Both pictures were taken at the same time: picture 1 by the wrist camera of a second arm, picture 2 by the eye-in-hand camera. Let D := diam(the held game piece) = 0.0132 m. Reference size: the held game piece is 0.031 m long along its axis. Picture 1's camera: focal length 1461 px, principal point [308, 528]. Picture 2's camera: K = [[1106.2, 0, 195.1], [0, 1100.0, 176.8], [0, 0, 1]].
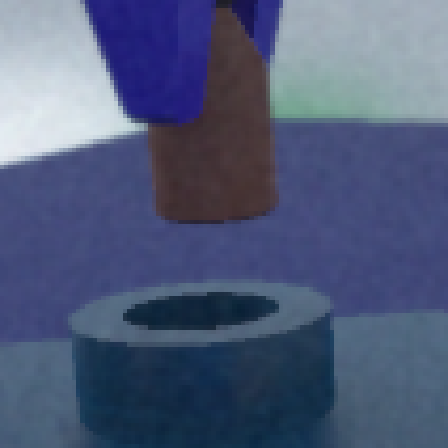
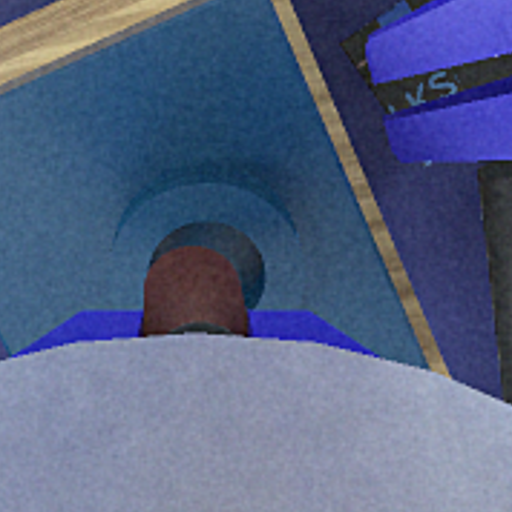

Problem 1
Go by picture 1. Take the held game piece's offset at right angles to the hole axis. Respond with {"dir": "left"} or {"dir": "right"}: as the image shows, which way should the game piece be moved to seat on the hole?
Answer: {"dir": "left"}
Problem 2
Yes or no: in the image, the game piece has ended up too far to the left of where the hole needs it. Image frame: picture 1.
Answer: No
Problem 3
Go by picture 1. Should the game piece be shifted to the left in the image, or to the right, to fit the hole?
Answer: It should be shifted to the left.
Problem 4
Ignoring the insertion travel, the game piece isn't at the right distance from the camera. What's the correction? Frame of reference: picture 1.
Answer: Bring it closer to the camera.
